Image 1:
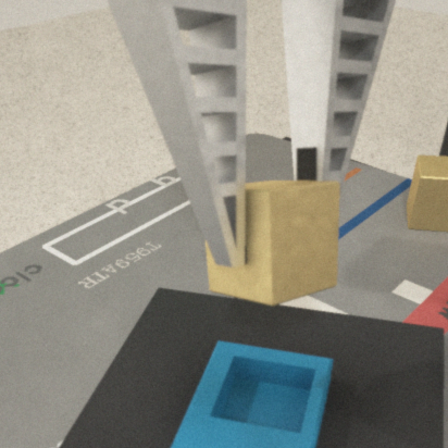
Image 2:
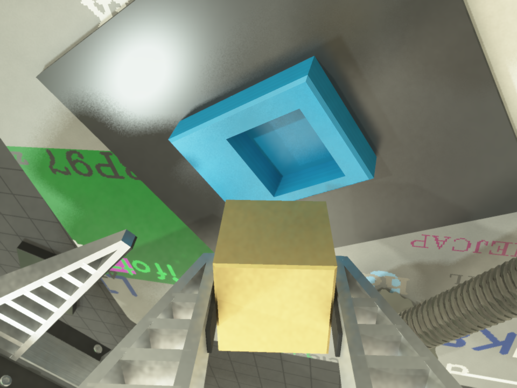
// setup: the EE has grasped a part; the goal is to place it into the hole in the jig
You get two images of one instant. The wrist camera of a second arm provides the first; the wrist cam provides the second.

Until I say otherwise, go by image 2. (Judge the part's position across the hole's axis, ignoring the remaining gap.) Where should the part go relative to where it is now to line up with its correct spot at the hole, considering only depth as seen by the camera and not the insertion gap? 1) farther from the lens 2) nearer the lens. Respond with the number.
1

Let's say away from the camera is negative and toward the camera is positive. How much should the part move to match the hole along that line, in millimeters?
-4.2 mm

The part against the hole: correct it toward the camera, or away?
away

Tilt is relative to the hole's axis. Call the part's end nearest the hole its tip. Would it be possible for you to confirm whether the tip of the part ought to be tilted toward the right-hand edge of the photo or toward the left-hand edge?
It ought to be tilted toward the right-hand edge.

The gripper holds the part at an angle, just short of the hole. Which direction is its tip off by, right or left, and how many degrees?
Left, 9 degrees

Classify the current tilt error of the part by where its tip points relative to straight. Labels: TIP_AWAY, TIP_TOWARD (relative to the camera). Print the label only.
TIP_AWAY

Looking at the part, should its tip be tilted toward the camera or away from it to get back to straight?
toward

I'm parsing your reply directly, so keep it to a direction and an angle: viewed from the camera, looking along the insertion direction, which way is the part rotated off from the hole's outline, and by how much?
clockwise 33°

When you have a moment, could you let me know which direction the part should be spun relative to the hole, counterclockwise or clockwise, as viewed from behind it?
Counterclockwise

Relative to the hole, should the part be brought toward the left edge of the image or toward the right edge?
It should be brought toward the left edge.

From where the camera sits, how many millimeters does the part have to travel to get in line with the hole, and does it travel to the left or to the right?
5.0 mm, to the left

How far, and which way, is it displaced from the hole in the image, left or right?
5.0 mm right
